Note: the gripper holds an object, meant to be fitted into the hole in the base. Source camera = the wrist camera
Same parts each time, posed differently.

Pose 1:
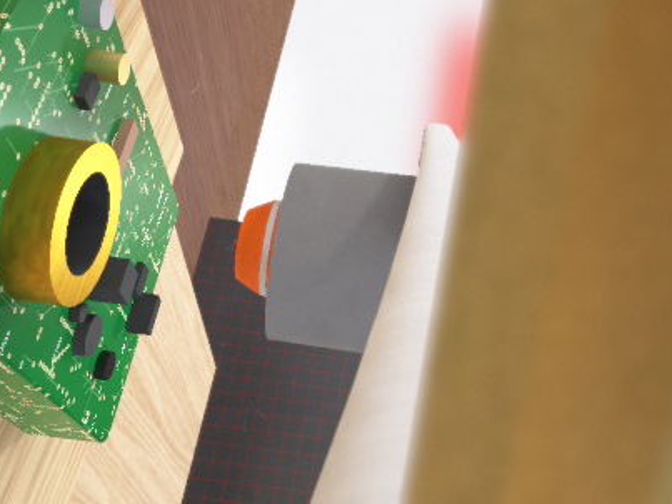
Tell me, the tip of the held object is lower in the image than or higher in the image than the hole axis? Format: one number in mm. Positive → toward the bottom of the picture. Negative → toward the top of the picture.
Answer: 0.0
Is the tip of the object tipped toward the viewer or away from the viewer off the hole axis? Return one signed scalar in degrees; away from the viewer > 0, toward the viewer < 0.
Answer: 0
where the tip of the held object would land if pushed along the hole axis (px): [89, 223]
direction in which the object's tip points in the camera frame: [-0.99, -0.13, -0.02]

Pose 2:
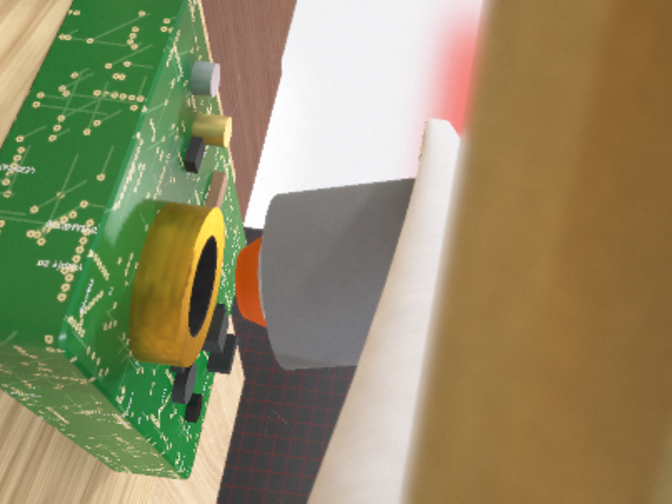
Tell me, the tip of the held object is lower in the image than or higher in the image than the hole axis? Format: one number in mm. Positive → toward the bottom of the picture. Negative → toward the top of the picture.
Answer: -1.2
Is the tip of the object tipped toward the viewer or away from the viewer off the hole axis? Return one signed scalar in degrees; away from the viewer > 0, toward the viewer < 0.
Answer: 8
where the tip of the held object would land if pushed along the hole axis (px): [201, 277]
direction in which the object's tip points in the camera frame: [-0.99, 0.10, 0.06]

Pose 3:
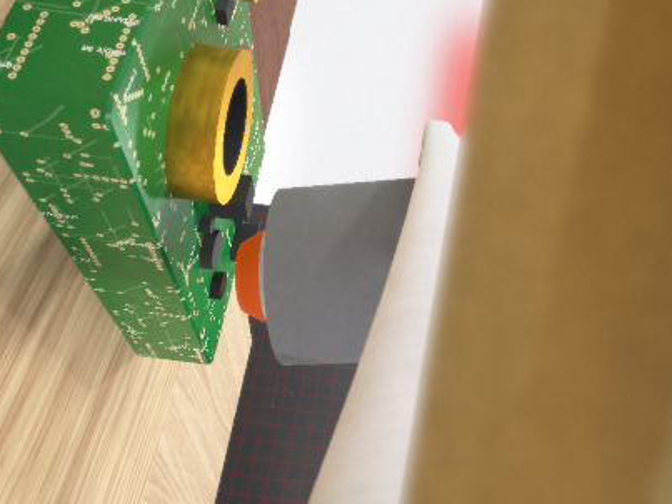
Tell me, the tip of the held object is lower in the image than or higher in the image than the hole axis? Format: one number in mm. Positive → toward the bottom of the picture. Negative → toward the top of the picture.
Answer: 23.0
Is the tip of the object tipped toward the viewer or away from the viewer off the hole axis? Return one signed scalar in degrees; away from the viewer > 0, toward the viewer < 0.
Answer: 5
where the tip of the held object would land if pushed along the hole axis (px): [211, 272]
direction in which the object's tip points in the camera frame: [-1.00, 0.06, 0.04]

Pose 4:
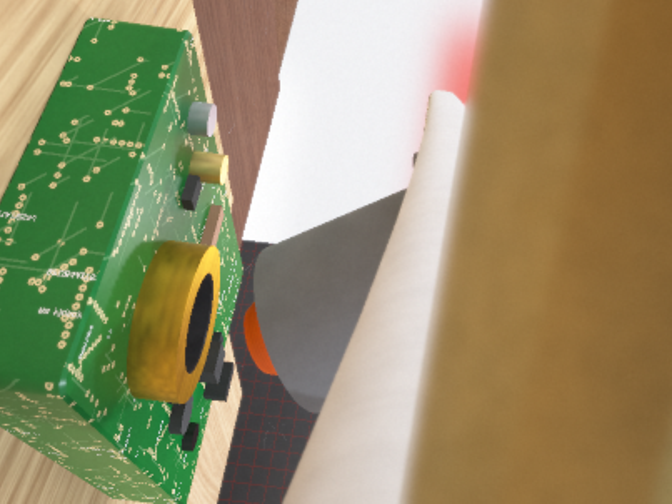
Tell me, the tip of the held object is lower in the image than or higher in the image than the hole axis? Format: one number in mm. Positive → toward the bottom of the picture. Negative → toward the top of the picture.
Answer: 1.5
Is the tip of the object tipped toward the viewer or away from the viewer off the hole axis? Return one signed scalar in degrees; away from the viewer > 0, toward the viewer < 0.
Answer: 19
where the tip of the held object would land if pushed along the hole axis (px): [195, 331]
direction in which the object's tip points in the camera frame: [-0.92, 0.38, 0.13]

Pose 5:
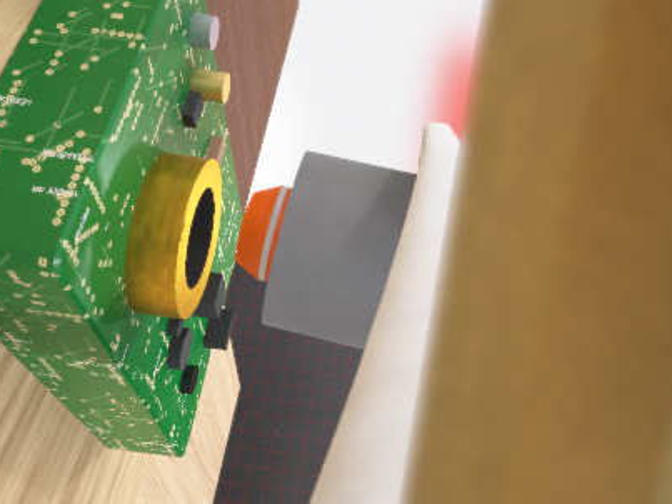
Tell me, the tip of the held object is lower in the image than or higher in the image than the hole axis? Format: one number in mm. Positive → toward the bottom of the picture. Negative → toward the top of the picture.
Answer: -2.6
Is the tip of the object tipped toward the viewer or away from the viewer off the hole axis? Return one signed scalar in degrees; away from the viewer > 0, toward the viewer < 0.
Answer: -3
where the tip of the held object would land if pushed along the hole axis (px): [197, 219]
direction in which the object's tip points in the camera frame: [-0.97, -0.23, -0.05]

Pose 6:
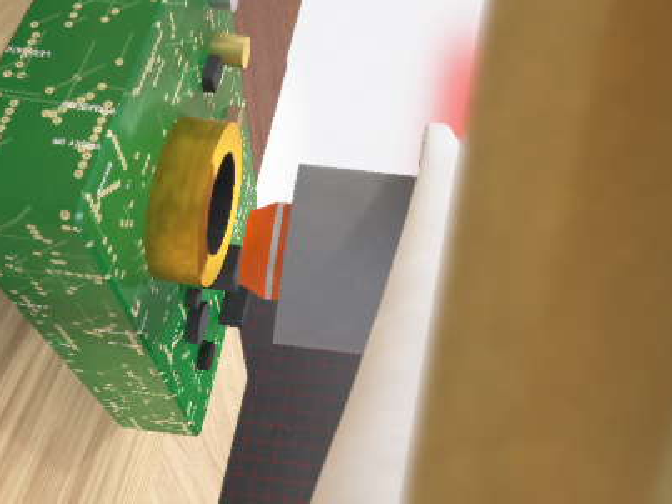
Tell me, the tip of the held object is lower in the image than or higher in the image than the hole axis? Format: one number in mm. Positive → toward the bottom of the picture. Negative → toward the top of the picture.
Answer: 5.9
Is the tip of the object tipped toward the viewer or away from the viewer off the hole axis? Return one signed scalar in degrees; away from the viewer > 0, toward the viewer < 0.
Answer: -5
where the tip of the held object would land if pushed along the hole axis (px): [214, 242]
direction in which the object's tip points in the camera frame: [-0.98, -0.14, -0.11]

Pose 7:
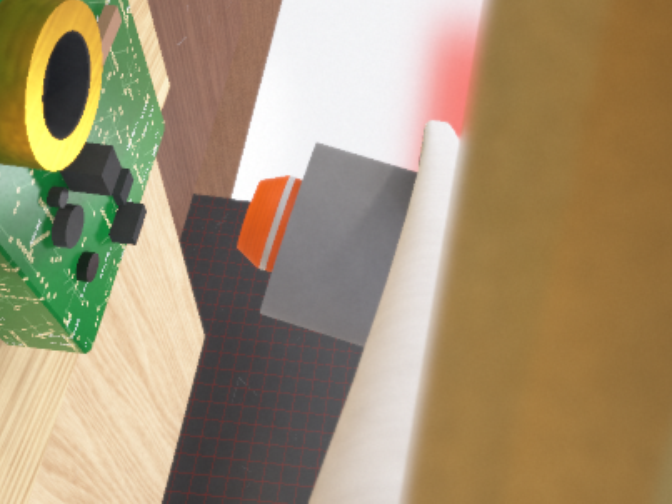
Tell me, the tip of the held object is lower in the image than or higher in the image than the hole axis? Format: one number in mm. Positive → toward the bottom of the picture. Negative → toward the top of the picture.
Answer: 15.3
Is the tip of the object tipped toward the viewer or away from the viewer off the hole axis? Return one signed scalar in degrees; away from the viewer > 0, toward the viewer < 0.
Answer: -4
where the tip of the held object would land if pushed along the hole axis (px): [65, 190]
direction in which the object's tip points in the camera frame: [-0.95, -0.31, -0.09]

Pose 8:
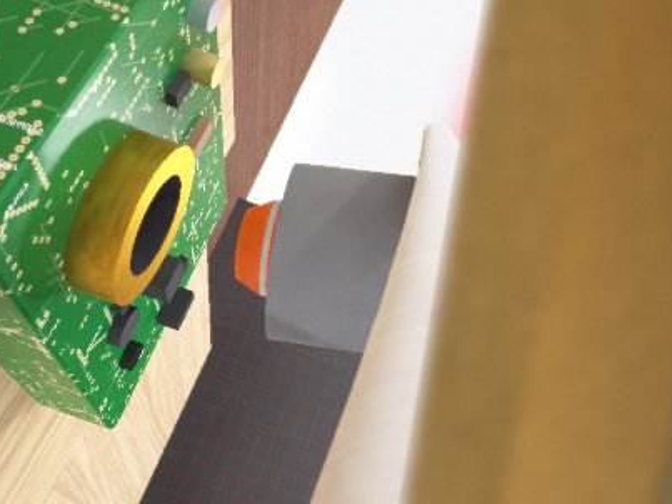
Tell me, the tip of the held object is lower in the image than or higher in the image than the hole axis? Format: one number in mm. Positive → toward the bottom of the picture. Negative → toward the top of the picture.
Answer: -1.6
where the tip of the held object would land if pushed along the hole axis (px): [165, 216]
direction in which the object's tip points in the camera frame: [-0.99, -0.13, -0.02]
